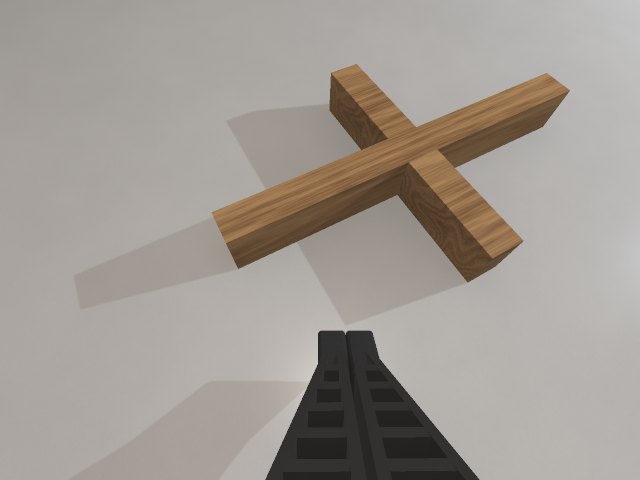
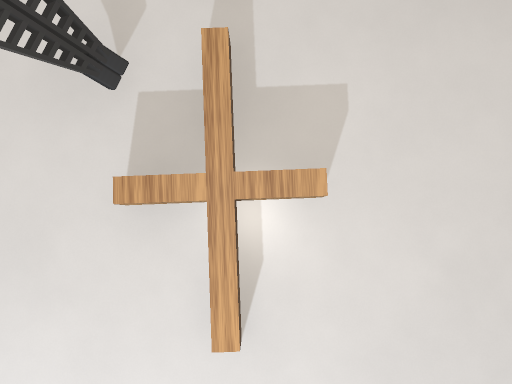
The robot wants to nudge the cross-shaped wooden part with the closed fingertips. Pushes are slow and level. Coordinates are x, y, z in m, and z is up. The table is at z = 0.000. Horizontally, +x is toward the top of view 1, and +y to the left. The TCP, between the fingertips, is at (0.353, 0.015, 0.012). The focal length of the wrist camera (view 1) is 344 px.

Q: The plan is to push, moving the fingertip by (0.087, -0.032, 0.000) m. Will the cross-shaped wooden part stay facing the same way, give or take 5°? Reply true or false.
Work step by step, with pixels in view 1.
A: The push goes from (344, 343) to (409, 144).
In view 1, it goes mostly up.
The center of mass is at (406, 162).
The push's line passes through the center of mass.
Pushing up, through the center of mass, slides it with almost no turn.
Answer: true

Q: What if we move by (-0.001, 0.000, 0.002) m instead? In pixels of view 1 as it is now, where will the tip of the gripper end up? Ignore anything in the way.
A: (345, 344)
